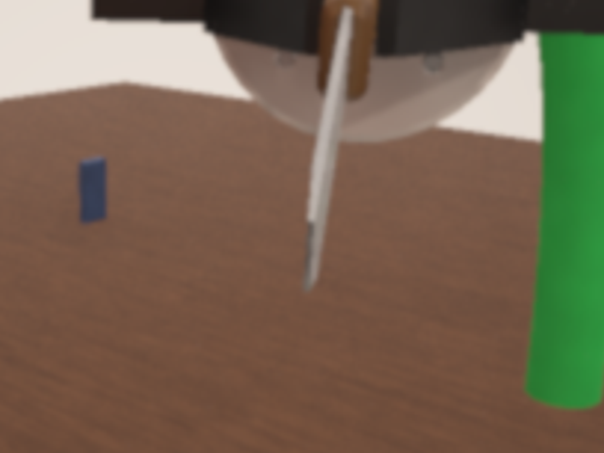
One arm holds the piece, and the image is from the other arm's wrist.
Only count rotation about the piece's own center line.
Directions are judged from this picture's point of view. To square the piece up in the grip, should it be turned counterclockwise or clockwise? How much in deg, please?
counterclockwise, 2 degrees
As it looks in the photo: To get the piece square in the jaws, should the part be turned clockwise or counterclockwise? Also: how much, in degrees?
counterclockwise, 2 degrees
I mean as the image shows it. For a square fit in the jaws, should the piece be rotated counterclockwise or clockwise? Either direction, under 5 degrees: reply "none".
none
